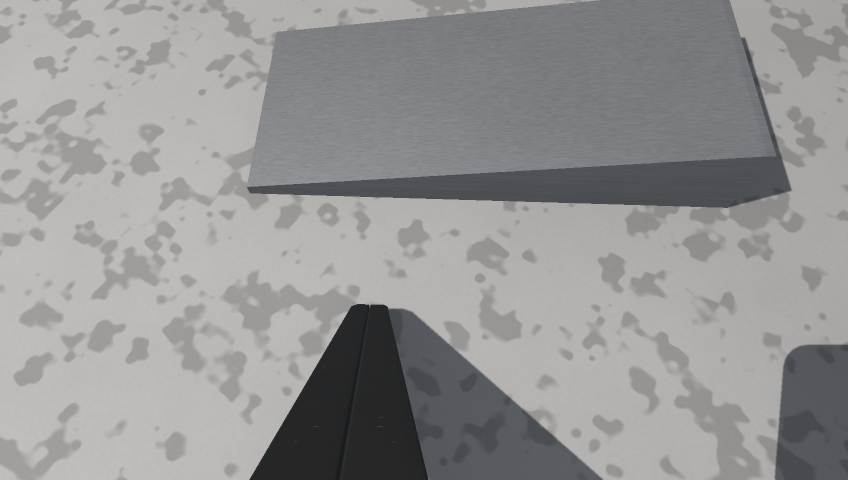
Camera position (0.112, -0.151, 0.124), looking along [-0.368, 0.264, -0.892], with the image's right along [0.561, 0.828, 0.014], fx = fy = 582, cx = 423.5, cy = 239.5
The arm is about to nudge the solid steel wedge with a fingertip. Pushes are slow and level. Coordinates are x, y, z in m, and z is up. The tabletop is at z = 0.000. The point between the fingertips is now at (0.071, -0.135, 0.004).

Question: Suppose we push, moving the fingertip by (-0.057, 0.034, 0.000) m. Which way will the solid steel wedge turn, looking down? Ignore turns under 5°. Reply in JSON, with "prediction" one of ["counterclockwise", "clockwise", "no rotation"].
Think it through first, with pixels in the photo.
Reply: The push goes from (370, 312) to (365, 78).
In the photo, it goes mostly up.
The center of mass is at (548, 100). Projected to the push's height, it's at (545, 109).
The push's line passes left of the center of mass.
Pushing up, left of the center of mass, turns it clockwise.
Answer: {"prediction": "clockwise"}
